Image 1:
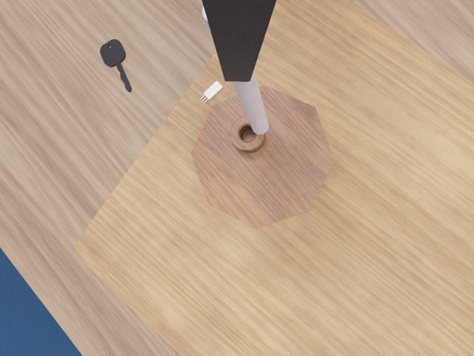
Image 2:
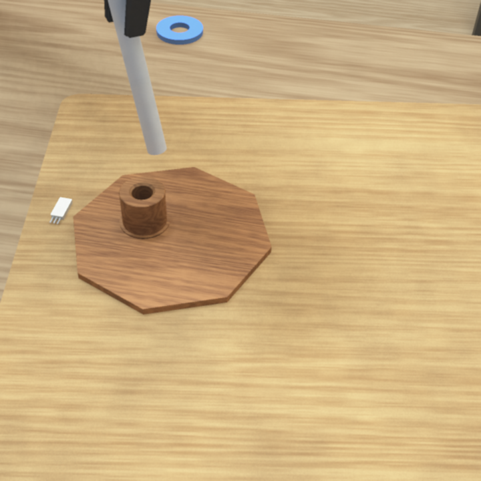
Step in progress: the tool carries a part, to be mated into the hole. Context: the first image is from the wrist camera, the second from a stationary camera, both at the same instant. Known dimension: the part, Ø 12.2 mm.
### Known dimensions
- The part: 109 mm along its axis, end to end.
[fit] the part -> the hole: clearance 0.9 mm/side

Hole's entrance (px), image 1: (247, 133)
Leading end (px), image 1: (260, 126)
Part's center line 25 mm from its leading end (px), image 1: (255, 112)
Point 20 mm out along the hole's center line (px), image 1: (244, 128)
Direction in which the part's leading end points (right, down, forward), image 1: [0.22, 0.19, 0.96]
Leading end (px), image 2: (157, 149)
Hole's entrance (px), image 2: (142, 191)
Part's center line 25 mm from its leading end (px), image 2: (148, 114)
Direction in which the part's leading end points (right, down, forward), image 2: [0.14, 0.77, 0.62]
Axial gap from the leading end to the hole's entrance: 28 mm
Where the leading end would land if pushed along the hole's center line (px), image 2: (159, 183)
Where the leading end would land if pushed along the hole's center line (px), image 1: (262, 132)
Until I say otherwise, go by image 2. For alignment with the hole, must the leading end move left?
Yes
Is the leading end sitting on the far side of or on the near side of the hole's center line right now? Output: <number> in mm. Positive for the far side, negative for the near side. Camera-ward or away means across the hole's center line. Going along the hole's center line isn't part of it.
6
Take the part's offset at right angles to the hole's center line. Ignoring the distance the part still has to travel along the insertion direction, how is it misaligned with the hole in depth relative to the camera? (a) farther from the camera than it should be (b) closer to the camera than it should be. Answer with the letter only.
a
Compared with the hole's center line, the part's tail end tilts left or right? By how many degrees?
9 degrees left
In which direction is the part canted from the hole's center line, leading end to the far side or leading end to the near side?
Near side
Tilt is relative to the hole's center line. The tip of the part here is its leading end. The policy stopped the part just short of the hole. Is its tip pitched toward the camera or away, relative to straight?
Its tip is pitched toward the camera.
